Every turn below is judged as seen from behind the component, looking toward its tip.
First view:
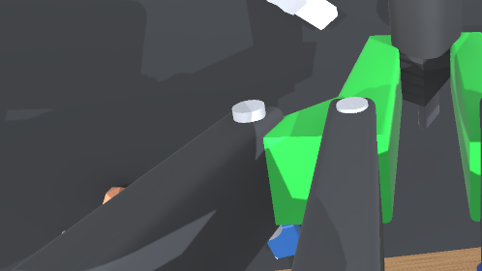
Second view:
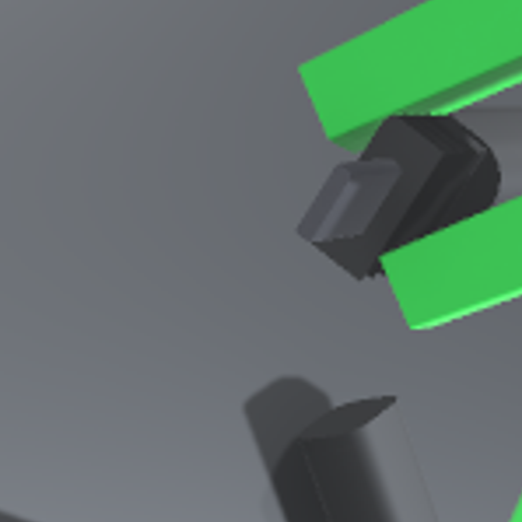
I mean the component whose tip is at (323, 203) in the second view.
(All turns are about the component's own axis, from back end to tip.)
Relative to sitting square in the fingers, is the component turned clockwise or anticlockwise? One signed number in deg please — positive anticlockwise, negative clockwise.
-30

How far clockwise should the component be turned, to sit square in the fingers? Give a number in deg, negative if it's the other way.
-30
